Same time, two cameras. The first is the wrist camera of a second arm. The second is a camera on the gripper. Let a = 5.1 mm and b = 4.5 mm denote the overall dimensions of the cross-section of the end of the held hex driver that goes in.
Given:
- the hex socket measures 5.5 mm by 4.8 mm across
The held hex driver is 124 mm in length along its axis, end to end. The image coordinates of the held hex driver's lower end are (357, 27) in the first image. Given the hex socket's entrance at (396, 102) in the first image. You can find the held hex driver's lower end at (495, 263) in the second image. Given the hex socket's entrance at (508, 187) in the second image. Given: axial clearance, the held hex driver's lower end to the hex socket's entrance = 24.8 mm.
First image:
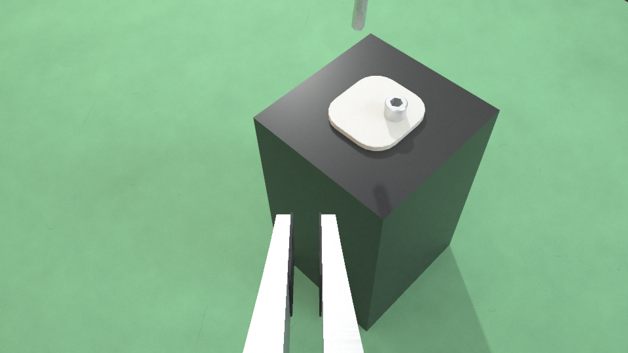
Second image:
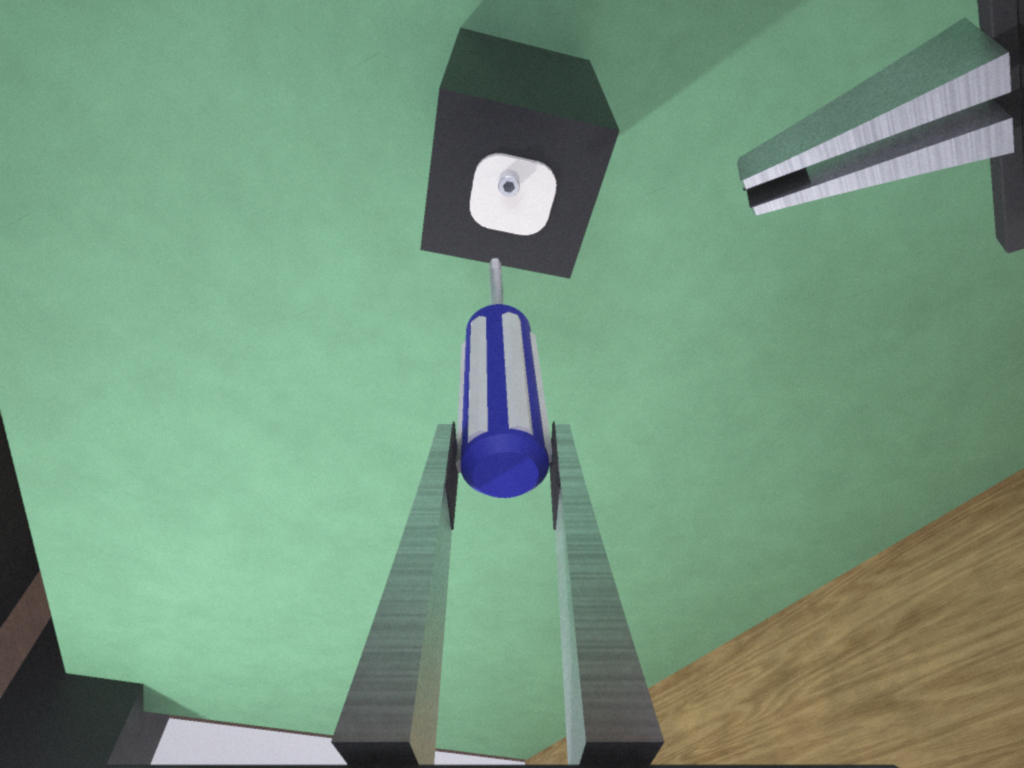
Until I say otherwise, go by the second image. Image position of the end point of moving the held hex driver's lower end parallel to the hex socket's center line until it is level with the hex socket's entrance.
(496, 235)
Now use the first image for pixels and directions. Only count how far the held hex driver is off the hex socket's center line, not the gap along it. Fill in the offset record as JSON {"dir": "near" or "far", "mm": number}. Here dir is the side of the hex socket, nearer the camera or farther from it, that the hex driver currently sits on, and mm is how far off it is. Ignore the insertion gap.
{"dir": "far", "mm": 15.0}
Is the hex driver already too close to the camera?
No
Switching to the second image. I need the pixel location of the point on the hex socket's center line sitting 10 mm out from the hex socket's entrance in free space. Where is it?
(508, 196)
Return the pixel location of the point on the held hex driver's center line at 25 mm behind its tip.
(496, 290)
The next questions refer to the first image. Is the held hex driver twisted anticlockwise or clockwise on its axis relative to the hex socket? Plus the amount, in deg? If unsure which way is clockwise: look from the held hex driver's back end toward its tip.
anticlockwise, 12°
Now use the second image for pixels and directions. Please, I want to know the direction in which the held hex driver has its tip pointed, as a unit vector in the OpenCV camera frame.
[-0.05, -0.60, 0.80]
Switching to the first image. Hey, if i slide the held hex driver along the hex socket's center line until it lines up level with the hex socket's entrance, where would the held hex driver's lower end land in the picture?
(355, 73)
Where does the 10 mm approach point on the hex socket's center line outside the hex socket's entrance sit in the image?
(398, 84)
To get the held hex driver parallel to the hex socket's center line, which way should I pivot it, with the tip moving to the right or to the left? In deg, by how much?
right, 4°
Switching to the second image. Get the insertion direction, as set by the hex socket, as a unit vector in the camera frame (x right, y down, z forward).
[0.00, -0.68, 0.74]
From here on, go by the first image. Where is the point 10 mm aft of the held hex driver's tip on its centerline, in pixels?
(360, 7)
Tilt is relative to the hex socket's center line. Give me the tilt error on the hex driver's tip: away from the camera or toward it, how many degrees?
Away from the camera, 5°
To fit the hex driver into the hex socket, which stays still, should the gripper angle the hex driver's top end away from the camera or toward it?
Angle the top end 5 degrees away from the camera.
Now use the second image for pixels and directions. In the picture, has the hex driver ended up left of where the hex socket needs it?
Yes
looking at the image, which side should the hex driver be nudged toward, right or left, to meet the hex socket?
right
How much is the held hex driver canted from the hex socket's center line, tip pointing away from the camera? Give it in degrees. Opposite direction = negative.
6
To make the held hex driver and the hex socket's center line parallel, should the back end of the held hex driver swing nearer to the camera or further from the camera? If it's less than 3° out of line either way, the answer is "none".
further
